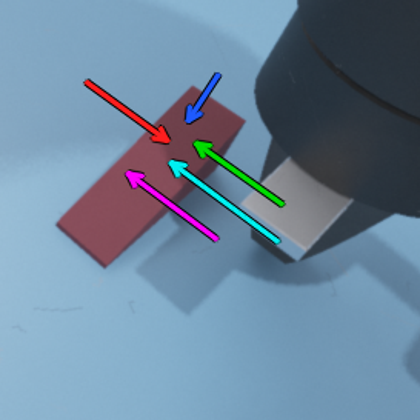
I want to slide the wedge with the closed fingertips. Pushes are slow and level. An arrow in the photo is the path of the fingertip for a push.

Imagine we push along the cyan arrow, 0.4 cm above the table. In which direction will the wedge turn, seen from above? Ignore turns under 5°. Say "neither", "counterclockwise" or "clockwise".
counterclockwise
